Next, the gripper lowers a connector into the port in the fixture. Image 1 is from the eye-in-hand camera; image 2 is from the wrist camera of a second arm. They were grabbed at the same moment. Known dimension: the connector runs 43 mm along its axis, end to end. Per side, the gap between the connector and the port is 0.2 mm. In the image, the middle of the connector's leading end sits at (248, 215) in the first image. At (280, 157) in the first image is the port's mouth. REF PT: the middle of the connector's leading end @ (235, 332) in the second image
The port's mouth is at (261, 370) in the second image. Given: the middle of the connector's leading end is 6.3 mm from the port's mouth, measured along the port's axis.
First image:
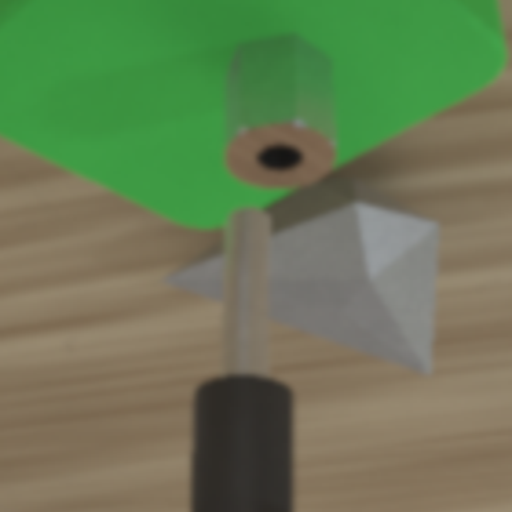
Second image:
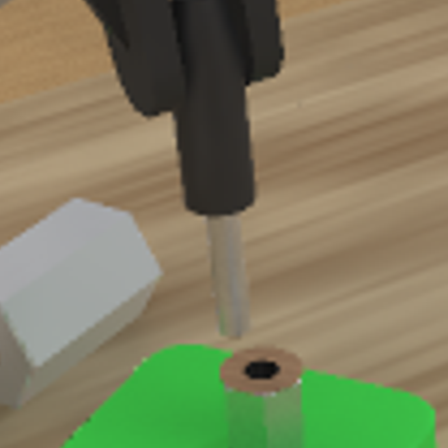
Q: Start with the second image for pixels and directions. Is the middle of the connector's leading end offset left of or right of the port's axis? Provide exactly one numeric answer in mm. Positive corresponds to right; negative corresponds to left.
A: -2.8

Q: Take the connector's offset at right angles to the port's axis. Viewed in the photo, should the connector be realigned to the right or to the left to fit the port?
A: Right

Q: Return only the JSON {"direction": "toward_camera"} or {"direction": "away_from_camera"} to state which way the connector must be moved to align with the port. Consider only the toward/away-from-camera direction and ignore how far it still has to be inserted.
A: {"direction": "away_from_camera"}

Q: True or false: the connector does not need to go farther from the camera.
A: False
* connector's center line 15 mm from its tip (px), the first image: (244, 363)
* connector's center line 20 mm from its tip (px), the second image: (218, 183)
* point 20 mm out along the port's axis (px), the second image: (252, 226)
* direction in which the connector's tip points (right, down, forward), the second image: [0.08, 0.83, 0.55]
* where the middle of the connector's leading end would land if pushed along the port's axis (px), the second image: (238, 376)
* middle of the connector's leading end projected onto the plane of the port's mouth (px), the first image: (248, 158)
